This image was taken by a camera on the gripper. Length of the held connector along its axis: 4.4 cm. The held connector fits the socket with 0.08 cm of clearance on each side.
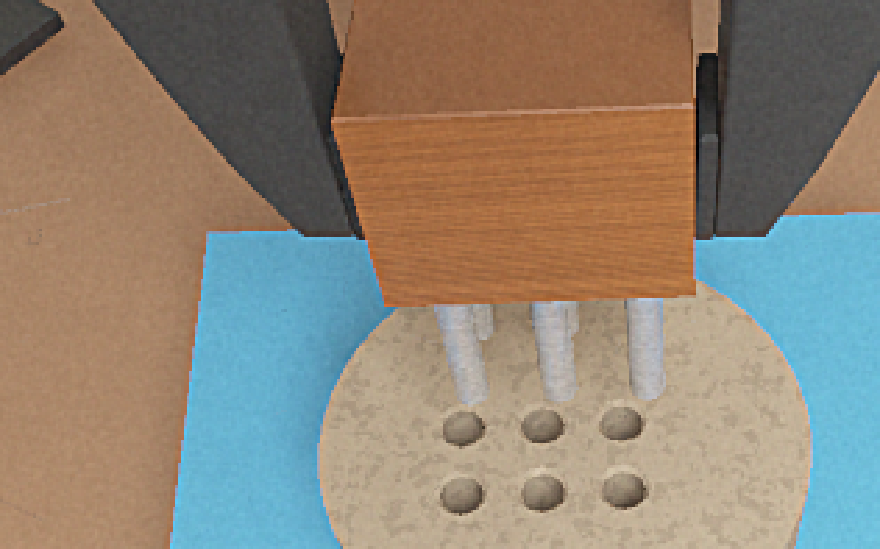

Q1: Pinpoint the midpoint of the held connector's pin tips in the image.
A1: [561, 357]

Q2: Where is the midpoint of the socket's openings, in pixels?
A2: [542, 455]

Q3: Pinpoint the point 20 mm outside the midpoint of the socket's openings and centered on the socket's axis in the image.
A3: [529, 362]

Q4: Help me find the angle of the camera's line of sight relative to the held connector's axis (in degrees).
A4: 47 degrees

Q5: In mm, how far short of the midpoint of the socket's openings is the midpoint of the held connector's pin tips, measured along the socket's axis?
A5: 15.2 mm

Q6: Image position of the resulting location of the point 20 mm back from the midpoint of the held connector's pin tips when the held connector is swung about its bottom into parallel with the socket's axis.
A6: [550, 243]

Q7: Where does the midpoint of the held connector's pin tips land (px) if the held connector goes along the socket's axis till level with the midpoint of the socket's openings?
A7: [568, 428]

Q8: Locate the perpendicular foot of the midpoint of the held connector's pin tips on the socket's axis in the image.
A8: [533, 386]

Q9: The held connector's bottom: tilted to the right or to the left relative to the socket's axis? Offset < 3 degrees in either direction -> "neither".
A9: neither

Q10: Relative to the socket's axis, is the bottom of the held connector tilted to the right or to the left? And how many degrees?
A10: Right, 2 degrees

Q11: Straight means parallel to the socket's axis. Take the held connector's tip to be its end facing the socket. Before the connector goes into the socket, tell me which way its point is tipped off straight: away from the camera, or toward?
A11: Toward

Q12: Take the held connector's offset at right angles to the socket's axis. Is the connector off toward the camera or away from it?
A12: away

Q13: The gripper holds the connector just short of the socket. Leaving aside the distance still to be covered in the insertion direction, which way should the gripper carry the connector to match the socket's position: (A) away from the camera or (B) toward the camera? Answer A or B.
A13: B

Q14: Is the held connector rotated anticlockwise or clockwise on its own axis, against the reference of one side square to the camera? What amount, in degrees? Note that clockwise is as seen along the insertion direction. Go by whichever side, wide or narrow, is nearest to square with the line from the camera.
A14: Clockwise, 8 degrees
